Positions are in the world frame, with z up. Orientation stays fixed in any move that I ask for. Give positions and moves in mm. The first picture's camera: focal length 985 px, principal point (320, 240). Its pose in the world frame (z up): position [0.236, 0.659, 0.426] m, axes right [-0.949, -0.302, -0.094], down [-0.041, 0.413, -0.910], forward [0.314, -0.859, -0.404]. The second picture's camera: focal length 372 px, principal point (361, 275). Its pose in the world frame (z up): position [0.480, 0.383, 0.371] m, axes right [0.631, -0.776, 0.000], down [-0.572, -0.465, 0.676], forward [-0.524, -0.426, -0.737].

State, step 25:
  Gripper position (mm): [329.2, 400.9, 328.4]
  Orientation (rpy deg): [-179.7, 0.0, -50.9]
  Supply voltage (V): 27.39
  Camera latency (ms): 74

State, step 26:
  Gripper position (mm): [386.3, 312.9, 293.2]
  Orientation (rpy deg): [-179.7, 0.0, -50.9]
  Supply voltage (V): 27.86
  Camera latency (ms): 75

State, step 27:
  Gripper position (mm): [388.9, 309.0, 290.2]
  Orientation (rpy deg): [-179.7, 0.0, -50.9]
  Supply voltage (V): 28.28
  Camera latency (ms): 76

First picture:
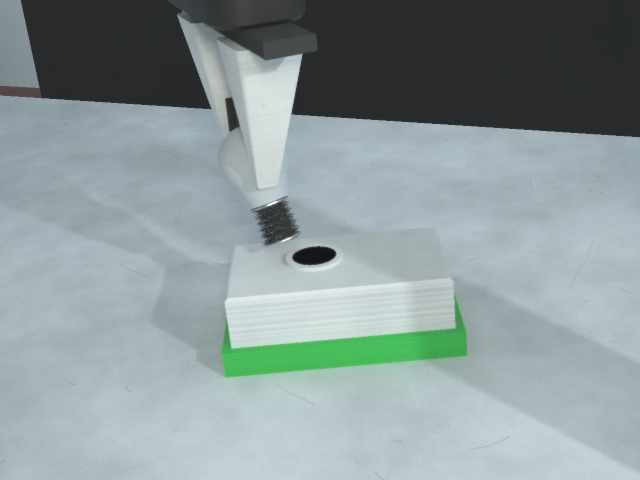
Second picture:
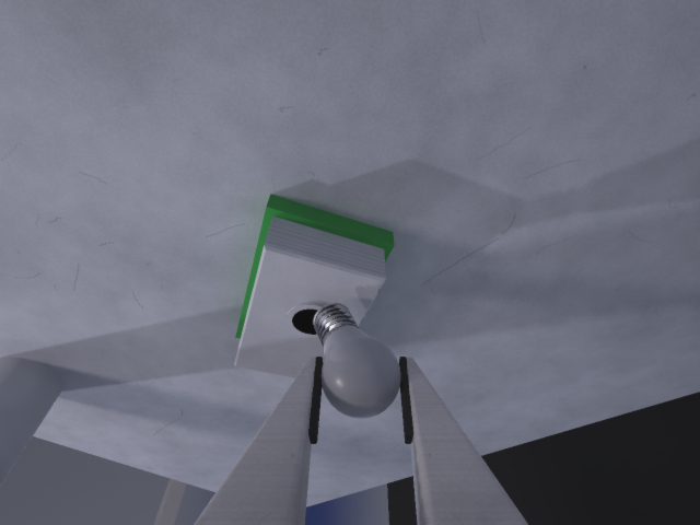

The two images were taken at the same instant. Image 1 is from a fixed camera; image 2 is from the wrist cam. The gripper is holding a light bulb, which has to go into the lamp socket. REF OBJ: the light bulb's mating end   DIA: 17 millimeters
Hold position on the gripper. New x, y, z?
[388.9, 309.0, 290.2]

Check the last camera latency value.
76 ms

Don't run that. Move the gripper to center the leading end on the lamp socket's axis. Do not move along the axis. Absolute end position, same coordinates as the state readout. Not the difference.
[375.6, 310.7, 290.2]

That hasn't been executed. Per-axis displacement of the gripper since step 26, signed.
[2.6, -3.9, -3.0]

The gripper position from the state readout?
[388.9, 309.0, 290.2]
